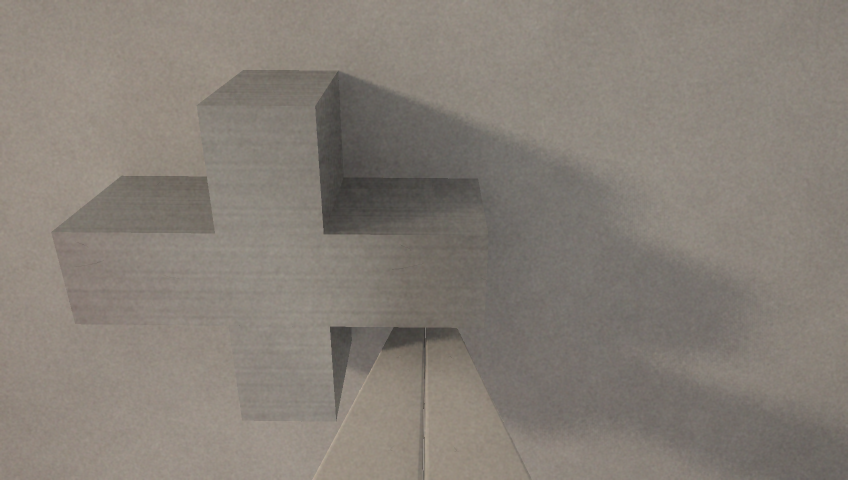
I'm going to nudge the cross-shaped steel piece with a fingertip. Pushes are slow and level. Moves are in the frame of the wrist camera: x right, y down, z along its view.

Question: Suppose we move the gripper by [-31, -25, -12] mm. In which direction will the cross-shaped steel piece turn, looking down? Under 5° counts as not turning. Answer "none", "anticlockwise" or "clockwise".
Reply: none
